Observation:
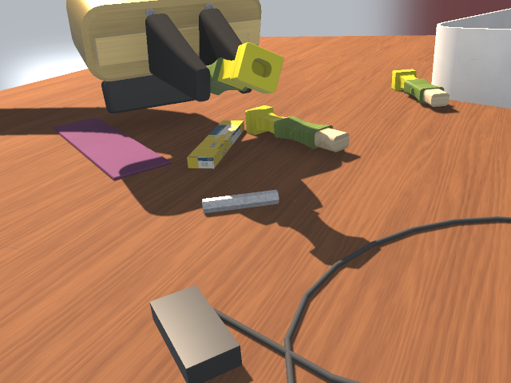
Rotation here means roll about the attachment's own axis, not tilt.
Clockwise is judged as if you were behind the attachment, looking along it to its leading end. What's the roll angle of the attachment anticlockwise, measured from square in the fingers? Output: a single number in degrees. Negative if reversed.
+28

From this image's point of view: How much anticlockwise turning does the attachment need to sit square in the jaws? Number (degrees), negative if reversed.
+28
